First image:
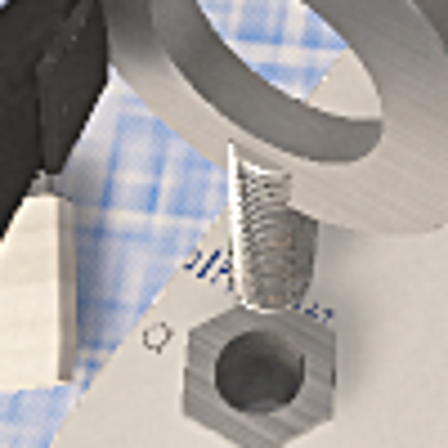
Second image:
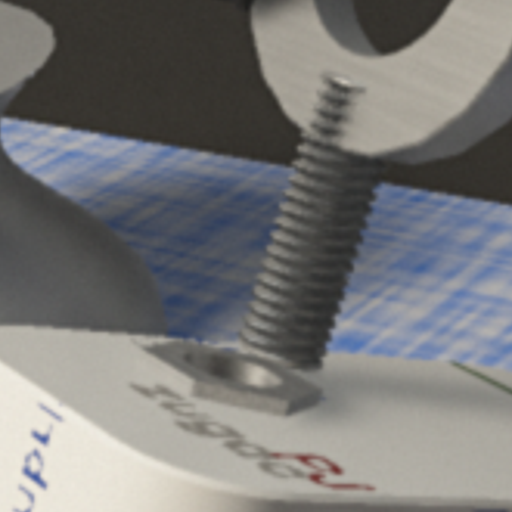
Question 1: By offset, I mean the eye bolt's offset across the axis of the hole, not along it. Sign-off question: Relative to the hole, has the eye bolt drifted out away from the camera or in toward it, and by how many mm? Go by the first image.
Out away from the camera, 11.5 mm
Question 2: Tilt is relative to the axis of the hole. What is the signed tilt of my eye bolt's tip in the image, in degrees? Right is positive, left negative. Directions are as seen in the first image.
-3.1°
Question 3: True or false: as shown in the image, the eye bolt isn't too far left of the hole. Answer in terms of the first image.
True
